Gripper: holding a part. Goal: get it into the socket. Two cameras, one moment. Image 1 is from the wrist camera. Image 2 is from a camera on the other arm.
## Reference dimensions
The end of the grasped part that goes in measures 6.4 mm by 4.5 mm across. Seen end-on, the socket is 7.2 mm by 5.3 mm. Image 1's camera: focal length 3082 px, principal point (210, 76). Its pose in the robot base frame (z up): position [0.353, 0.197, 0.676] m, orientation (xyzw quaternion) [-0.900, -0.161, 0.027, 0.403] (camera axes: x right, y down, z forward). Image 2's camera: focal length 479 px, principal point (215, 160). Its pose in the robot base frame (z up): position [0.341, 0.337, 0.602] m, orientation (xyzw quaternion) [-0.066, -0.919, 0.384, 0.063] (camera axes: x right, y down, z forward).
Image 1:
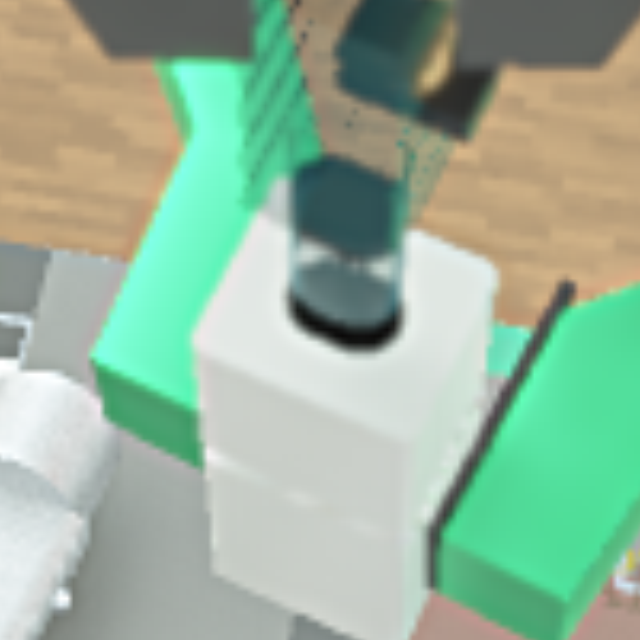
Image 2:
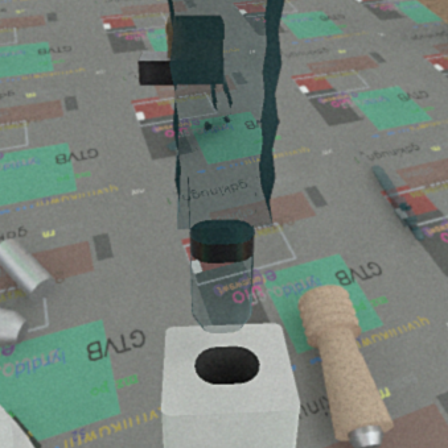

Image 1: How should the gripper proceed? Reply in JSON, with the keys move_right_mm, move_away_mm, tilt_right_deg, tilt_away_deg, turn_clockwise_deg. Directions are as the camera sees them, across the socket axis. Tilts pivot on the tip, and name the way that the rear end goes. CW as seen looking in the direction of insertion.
{"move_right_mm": 0.0, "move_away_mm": 1.3, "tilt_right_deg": 0, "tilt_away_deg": 0, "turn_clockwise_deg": 0}

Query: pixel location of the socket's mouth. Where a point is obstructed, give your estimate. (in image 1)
(345, 306)

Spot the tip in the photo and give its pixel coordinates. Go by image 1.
(345, 291)

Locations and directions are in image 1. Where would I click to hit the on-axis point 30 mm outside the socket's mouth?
(349, 51)

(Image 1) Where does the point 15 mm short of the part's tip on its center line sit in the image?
(348, 170)

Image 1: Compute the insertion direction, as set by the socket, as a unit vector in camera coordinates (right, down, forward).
[0.03, 0.47, 0.88]

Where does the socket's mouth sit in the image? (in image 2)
(227, 364)

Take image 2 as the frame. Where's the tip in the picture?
(221, 321)

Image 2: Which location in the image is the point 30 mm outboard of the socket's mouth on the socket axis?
(231, 102)

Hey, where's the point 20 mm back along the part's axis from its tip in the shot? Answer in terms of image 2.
(222, 151)

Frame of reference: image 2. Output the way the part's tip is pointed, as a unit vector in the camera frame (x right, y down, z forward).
[0.00, 0.91, 0.41]

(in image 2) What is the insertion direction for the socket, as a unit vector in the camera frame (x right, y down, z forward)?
[0.00, 0.91, 0.41]

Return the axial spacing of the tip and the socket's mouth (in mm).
5

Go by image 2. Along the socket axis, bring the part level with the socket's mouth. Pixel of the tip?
(221, 356)

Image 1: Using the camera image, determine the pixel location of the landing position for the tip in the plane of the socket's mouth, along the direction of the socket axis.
(345, 328)

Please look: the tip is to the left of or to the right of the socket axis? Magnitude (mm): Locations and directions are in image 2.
1 mm left
